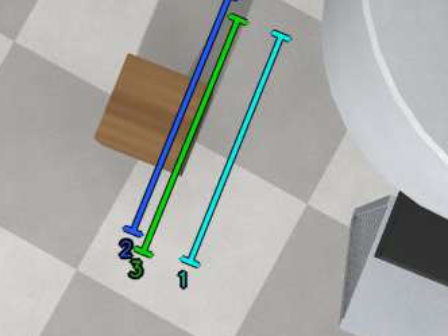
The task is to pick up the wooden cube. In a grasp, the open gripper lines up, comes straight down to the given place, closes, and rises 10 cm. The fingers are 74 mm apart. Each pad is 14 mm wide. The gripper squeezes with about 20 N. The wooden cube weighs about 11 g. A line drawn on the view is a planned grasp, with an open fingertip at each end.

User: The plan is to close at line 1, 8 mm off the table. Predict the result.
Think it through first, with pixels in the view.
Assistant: Open fingertips: [190, 261] and [281, 36]
Way in: clear.
Between the pads: nothing. They close 5 mm to the side of it.
Answer: The fingers miss it, and close on air.
